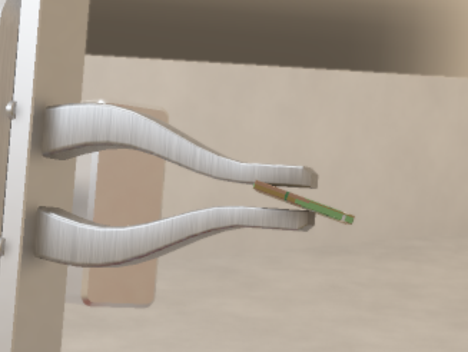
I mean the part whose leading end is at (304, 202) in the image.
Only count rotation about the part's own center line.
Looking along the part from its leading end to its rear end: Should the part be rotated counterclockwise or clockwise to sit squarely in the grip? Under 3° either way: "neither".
counterclockwise

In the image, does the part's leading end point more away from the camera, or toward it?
toward

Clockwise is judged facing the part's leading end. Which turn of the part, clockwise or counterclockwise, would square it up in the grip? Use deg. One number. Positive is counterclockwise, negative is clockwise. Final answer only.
16
